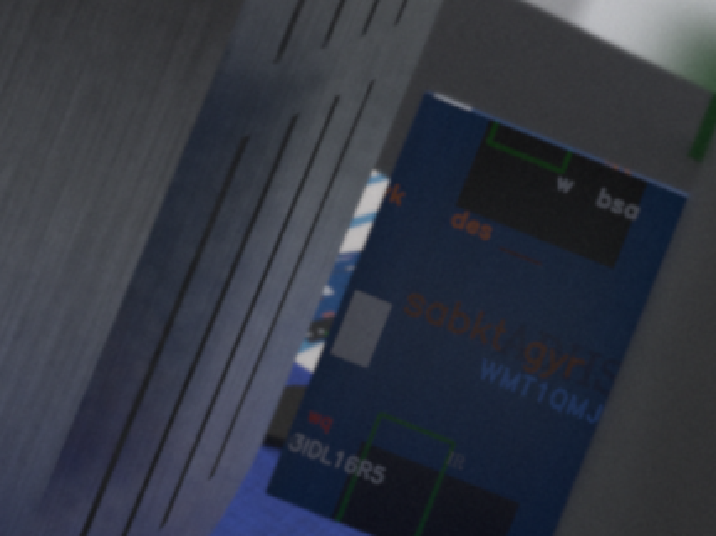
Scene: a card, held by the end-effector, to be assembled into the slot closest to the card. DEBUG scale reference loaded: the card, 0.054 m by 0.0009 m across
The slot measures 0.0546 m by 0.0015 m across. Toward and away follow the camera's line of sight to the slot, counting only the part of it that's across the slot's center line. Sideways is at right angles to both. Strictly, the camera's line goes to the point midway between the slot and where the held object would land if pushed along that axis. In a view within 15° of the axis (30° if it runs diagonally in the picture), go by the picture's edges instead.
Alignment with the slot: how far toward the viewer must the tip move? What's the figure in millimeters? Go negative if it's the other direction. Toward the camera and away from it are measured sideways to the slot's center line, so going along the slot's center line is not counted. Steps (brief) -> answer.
Tip at [345, 291], slot at [291, 279]
Gap along the axis ≈ 7.3 mm
Pushed straight in, it lands at [291, 269]
Its miss has a component of 5.0 px toward the viewer
Scale that way ≈ 2.36 px/mm
Offset = 5.0 / 2.36 = 2.1 mm
So: -2.1

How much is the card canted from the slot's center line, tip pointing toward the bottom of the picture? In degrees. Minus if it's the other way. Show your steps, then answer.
Tip at [345, 291]
30 mm back along its center line: [567, 379]
If it were straight, that would be at [567, 381]
The difference has a component of 1.9 px toward the top of the picture
At about 9.23 px/mm, that's 1.9 / 9.23 = 0.2 mm
Its tail end leans asin(0.2 / 30) = 0° that way
So: 0

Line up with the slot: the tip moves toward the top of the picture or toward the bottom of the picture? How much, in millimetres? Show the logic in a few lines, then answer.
Tip at [345, 291], slot at [291, 279]
Gap along the axis ≈ 7.3 mm
Pushed straight in, it lands at [291, 269]
Its miss has a component of 9.5 px toward the top of the picture
Scale that way ≈ 9.3 px/mm
Offset = 9.5 / 9.3 = 1.0 mm
So: 1.0 mm down

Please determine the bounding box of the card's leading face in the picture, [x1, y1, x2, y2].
[267, 100, 422, 483]

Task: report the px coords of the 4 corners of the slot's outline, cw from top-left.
[367, 87], [373, 85], [216, 468], [209, 475]

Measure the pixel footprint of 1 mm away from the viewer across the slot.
2.3
